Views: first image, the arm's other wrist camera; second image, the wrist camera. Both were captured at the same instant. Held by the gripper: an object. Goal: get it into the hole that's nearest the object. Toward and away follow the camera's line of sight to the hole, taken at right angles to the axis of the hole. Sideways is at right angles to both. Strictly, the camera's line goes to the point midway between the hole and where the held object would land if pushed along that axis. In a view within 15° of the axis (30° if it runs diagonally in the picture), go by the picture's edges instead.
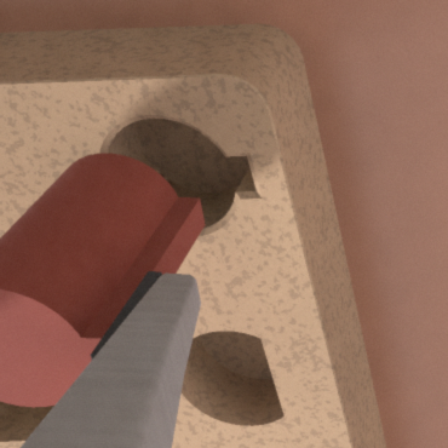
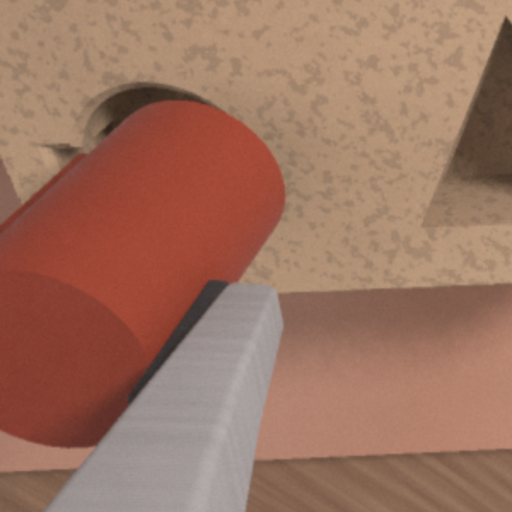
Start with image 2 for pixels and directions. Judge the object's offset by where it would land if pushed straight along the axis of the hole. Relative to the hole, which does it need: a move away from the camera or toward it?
away

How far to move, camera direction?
6.2 mm away from the camera.

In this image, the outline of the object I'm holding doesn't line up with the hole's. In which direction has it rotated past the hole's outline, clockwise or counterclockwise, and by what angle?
Clockwise, 6°.

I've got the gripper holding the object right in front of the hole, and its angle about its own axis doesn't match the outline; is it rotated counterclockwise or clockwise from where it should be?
It's rotated 6° clockwise from where it should be.

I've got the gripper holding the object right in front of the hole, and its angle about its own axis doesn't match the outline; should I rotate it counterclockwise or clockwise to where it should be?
Rotate it 6° counterclockwise.

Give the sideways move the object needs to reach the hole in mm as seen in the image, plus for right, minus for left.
-2.9 mm
